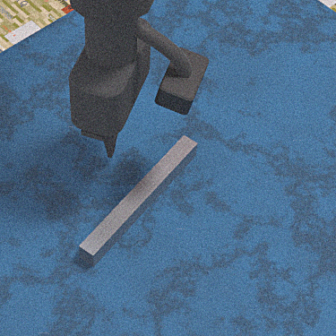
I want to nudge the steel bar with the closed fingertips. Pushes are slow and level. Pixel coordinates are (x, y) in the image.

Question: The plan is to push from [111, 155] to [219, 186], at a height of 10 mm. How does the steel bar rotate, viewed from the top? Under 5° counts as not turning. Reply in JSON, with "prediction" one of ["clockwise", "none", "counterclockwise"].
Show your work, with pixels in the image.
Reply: In the image, it goes mostly right.
The center of mass is at [140, 198].
The push's line passes above the center of mass.
Pushing right, above the center of mass, turns it clockwise.
Answer: {"prediction": "clockwise"}
